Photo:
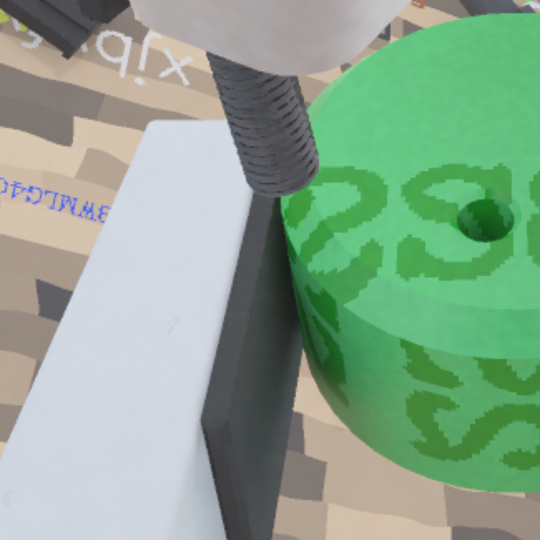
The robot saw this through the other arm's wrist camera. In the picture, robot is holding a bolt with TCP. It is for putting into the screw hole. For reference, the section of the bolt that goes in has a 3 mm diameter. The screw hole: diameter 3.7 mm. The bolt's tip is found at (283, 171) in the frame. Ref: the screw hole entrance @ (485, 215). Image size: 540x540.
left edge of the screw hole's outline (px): (456, 217)
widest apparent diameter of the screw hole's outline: 58 px
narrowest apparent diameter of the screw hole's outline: 43 px
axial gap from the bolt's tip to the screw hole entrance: 25.6 mm
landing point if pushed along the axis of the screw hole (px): (338, 529)
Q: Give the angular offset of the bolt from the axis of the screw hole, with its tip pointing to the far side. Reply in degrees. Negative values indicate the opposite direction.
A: -1
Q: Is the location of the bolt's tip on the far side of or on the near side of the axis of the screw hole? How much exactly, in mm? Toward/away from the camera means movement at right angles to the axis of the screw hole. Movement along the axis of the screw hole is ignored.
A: near side, 20.3 mm
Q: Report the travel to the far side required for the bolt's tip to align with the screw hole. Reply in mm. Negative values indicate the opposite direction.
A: 20.3
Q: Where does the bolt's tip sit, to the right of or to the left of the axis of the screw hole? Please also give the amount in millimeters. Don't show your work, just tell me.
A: left, 9.6 mm
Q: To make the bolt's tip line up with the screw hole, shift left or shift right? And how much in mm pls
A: right, 9.6 mm
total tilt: 6 deg
